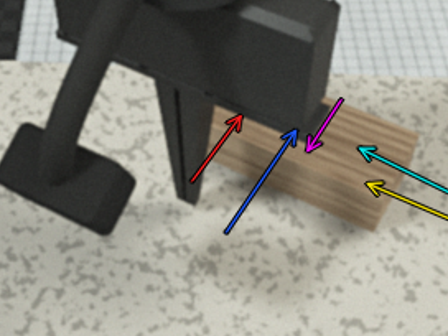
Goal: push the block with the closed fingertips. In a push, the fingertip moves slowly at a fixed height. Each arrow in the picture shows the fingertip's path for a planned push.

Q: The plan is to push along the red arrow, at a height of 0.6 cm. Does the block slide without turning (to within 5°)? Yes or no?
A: No
